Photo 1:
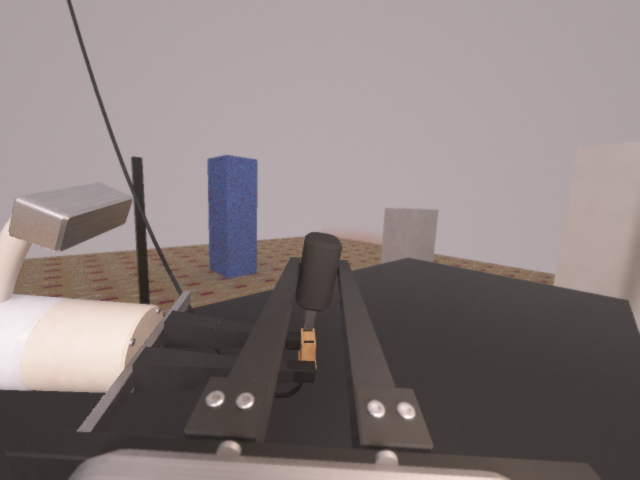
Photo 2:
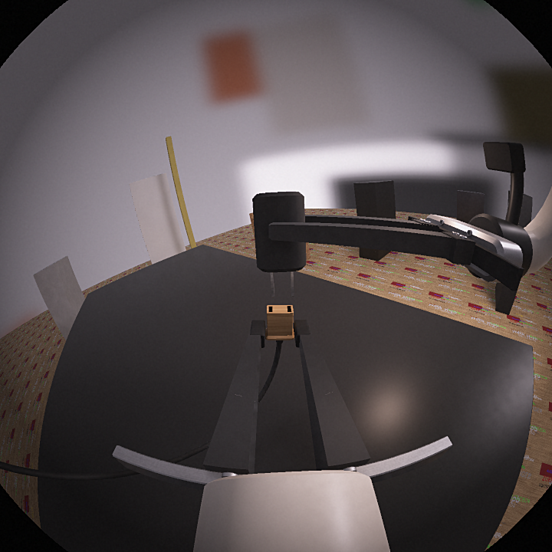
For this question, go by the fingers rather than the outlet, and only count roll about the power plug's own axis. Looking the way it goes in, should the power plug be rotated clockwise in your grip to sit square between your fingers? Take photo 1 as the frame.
Yes
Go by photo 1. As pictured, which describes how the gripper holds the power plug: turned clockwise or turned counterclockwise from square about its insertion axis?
It's held turned counterclockwise from square.
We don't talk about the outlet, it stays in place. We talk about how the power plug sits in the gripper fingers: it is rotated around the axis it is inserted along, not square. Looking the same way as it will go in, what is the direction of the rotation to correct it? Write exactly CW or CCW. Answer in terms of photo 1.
CW
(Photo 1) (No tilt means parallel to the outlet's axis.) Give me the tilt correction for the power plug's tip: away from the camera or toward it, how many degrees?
Away from the camera, 3°
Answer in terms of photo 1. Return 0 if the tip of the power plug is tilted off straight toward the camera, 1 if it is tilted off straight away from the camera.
0
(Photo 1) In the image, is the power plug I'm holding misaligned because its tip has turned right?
No
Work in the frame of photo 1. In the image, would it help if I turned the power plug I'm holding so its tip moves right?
Yes
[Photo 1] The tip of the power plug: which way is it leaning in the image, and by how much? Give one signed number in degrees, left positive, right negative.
7°
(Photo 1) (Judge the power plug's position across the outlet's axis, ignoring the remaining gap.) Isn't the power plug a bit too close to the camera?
Yes
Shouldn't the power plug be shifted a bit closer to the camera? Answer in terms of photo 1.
No
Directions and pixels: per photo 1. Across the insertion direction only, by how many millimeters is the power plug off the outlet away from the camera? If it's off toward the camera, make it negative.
-1.9 mm
